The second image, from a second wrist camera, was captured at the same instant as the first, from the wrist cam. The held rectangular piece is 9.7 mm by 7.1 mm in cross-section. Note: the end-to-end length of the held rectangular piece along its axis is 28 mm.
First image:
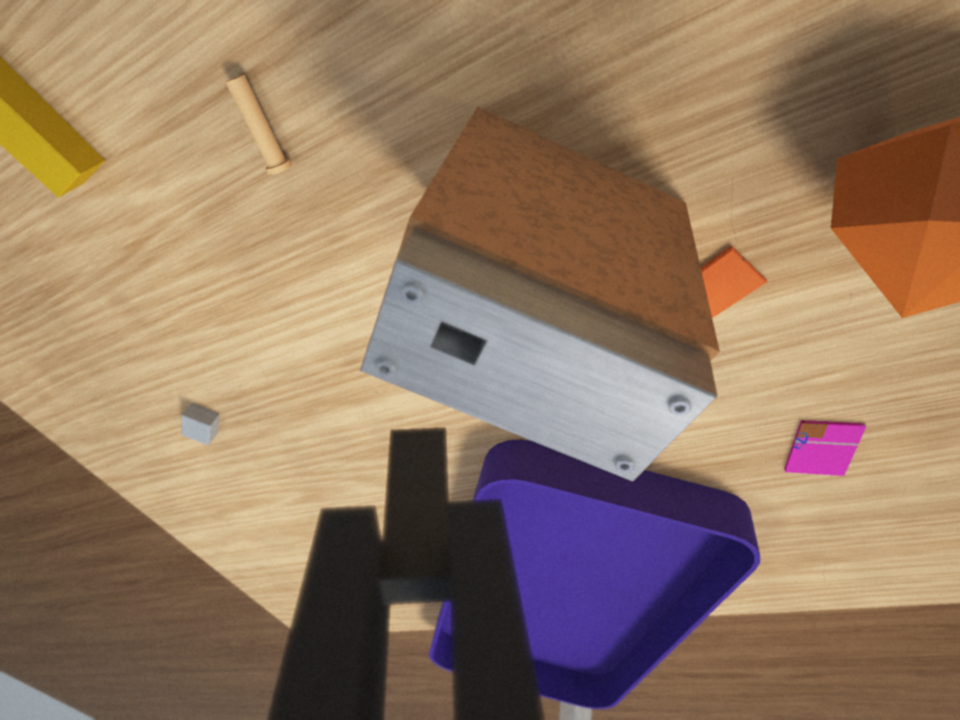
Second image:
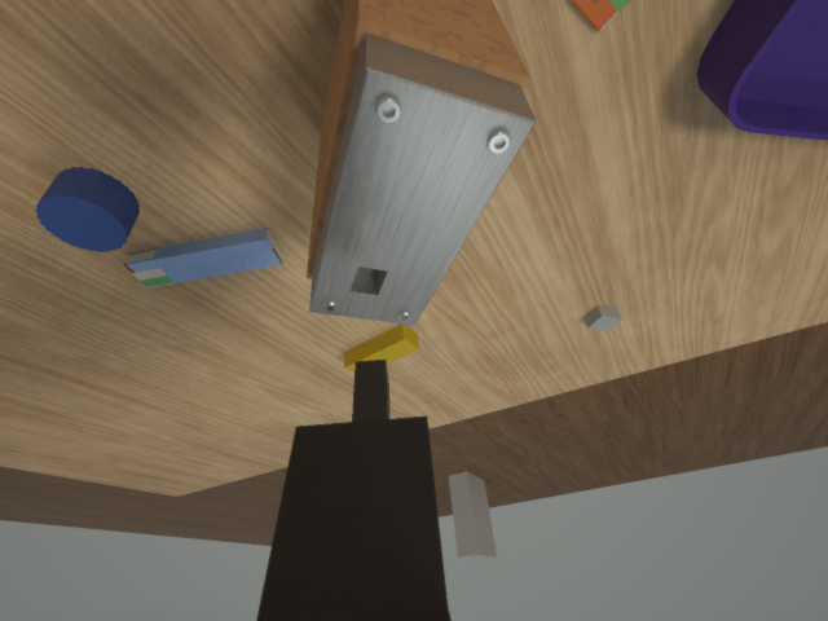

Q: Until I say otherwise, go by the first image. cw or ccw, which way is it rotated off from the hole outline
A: ccw

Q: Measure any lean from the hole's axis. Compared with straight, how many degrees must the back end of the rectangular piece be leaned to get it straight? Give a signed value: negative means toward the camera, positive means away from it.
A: +4°

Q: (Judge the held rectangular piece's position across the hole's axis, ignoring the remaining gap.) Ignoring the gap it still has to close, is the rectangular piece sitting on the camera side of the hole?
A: No

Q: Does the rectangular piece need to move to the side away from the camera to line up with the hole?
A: No

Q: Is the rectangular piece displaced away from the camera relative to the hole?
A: Yes

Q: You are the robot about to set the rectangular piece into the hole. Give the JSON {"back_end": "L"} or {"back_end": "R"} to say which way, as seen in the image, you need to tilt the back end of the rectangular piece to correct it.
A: {"back_end": "L"}

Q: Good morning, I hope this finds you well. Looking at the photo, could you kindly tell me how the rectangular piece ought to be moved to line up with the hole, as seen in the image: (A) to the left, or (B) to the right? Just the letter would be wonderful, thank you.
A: B

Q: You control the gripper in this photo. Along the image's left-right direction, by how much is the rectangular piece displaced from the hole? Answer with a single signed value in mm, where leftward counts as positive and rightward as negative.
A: +0.9 mm

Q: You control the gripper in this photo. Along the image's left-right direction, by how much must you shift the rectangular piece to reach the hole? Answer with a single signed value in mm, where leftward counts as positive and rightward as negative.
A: -0.9 mm
